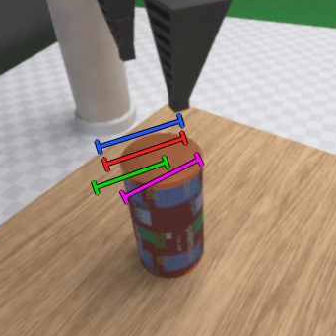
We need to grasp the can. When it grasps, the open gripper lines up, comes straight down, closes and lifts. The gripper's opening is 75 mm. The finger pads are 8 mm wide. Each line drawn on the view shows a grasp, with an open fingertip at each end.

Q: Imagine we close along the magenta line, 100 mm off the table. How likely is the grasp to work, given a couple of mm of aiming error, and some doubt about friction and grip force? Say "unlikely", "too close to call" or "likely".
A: likely
